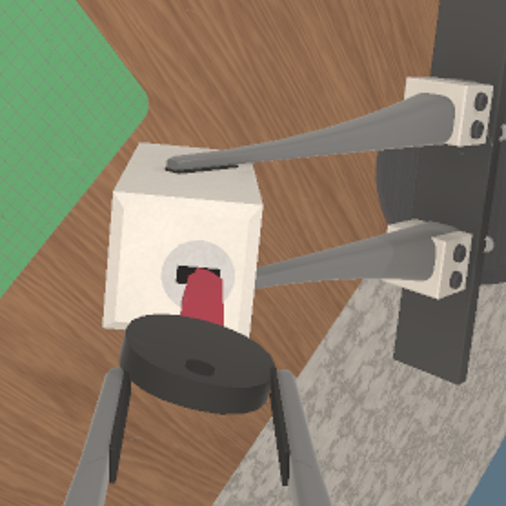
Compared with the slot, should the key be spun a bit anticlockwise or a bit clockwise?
anticlockwise

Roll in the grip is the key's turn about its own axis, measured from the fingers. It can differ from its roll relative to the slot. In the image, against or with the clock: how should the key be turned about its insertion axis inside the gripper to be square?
against the clock

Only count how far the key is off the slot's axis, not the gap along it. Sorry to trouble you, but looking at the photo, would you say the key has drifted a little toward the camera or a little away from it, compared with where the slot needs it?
toward

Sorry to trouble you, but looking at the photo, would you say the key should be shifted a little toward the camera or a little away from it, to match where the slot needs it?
away
